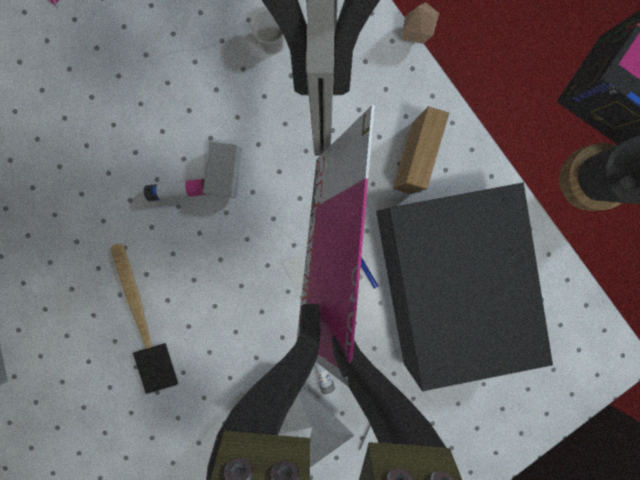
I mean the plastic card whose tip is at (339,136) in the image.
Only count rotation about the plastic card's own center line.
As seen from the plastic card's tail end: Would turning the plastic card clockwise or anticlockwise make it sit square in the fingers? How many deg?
anticlockwise, 15 deg
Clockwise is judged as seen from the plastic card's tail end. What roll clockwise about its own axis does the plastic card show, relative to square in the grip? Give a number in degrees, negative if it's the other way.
+15
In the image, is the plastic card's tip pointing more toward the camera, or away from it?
away
